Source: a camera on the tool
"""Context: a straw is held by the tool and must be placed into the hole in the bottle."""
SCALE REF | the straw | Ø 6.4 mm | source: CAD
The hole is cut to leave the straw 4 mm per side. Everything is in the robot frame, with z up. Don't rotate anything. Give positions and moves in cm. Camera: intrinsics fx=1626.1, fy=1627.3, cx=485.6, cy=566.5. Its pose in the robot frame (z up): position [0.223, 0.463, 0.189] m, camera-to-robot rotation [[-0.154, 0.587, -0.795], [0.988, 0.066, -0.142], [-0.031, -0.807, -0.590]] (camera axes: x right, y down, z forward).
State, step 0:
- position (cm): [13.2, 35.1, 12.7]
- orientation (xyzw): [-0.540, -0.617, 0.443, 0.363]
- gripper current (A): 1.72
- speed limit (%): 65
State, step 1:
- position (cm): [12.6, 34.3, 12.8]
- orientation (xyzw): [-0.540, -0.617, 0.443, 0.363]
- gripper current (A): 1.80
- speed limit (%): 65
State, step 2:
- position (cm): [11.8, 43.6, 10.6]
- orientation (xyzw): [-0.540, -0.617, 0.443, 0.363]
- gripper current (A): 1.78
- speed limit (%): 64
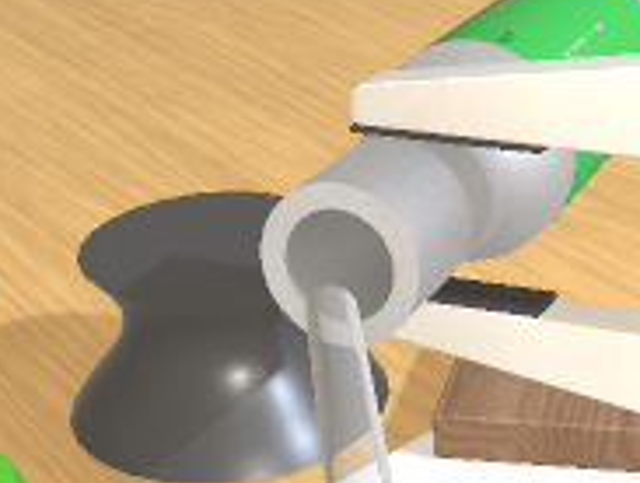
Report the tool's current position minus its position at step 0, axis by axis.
[-1.4, 8.5, -2.1]

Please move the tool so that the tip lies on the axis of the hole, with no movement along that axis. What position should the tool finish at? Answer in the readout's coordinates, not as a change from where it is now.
[11.8, 43.7, 11.1]
